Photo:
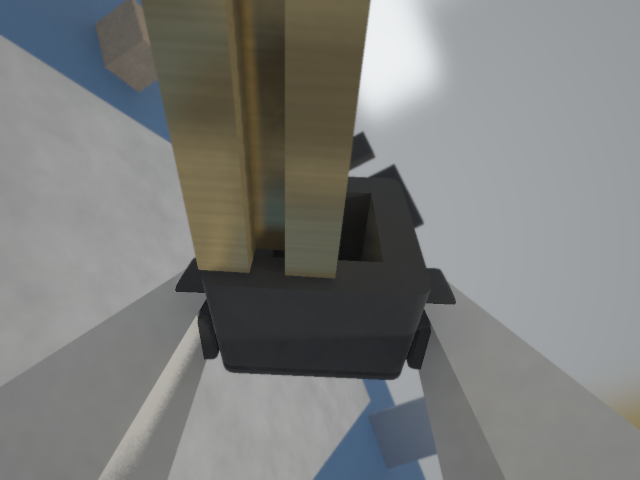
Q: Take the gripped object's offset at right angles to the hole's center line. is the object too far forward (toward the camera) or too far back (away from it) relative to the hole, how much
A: too far forward, 4.6 mm

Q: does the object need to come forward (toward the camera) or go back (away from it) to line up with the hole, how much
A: back, 4.6 mm

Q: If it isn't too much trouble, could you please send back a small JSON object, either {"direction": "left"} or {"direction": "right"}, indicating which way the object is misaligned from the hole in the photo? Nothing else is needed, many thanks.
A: {"direction": "left"}
